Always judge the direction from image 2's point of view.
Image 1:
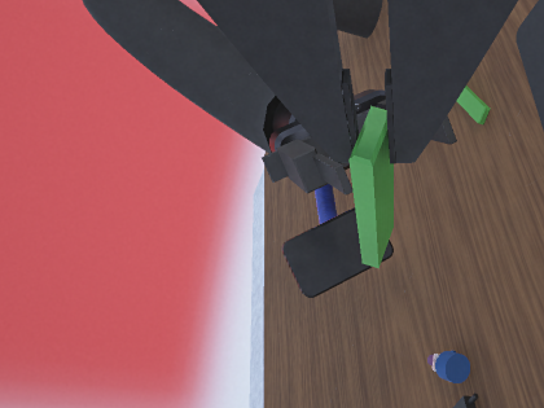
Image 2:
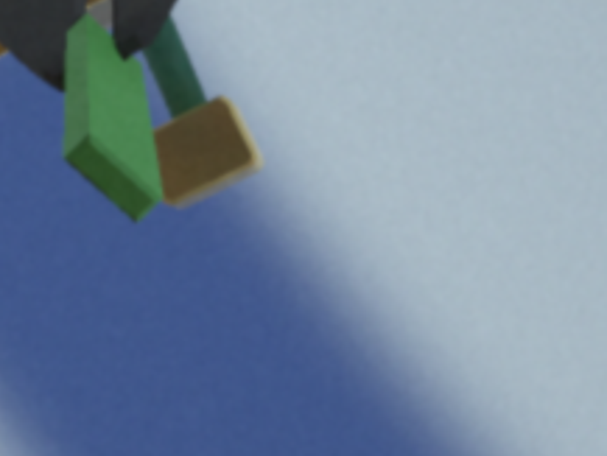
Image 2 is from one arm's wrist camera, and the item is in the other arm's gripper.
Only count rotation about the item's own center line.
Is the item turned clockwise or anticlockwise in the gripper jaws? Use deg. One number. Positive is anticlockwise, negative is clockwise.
+18
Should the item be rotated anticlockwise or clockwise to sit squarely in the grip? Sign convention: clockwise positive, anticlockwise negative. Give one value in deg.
+18
